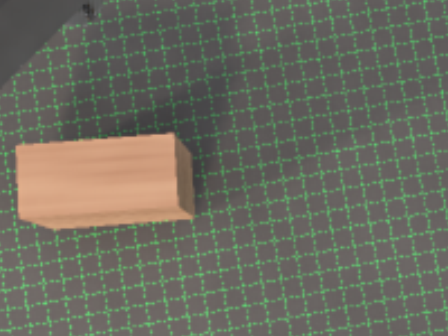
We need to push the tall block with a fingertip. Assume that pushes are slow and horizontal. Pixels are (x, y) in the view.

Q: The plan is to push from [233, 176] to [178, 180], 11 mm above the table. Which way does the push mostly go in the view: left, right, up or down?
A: left

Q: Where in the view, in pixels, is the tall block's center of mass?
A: [110, 184]

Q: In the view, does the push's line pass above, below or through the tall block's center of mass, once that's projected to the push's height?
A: Through it

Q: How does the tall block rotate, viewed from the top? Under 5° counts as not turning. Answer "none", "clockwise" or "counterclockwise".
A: none
